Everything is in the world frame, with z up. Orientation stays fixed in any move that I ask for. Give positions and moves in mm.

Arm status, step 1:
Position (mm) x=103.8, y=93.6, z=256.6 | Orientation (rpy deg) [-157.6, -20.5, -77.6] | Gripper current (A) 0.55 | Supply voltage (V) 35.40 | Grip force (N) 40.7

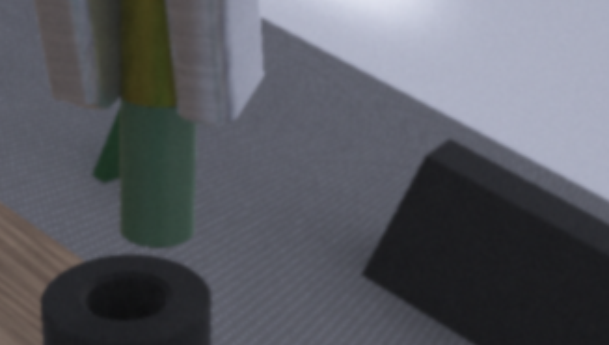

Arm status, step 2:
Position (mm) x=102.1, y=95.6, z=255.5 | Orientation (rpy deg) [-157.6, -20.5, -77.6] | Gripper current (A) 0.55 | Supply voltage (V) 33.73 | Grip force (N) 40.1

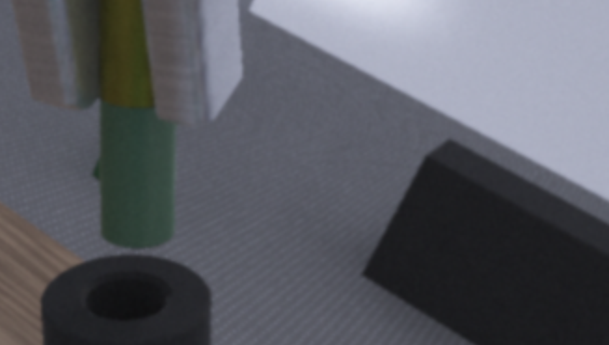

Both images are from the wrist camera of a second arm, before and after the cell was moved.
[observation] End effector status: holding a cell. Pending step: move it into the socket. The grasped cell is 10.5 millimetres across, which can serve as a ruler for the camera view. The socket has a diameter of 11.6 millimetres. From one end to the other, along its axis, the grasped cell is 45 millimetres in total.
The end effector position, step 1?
x=103.8, y=93.6, z=256.6

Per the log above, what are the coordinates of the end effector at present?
x=102.1, y=95.6, z=255.5
